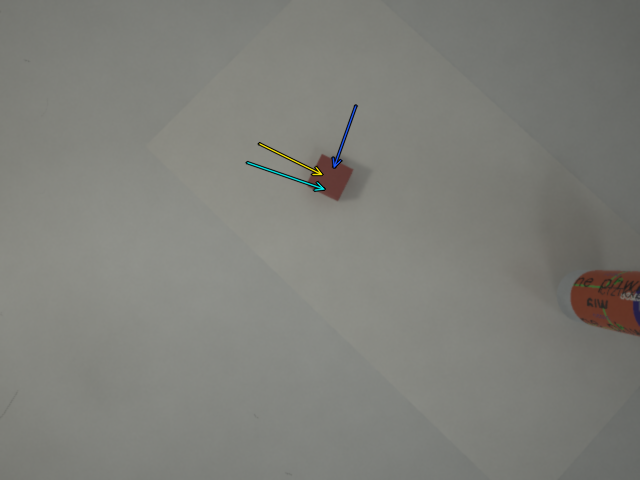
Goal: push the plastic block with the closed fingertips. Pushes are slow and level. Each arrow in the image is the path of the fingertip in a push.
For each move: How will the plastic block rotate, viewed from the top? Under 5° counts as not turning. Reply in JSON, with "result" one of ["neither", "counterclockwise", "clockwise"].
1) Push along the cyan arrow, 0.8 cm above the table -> {"result": "counterclockwise"}
